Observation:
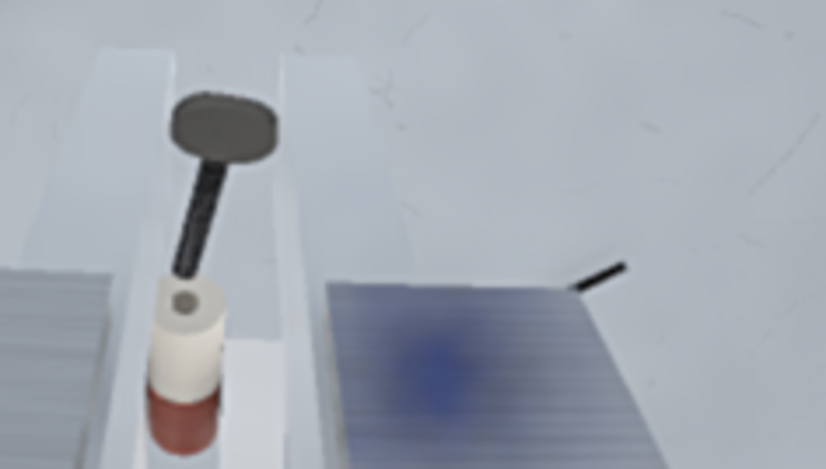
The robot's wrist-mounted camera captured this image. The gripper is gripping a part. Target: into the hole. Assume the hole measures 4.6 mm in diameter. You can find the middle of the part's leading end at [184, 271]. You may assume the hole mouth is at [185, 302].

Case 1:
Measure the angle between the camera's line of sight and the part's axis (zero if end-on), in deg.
40°

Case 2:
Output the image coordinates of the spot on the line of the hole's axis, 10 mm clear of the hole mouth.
[185, 260]

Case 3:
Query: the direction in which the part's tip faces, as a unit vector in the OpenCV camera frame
[-0.21, 0.69, 0.70]

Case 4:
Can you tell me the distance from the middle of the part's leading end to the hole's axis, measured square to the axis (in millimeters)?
0.4 mm
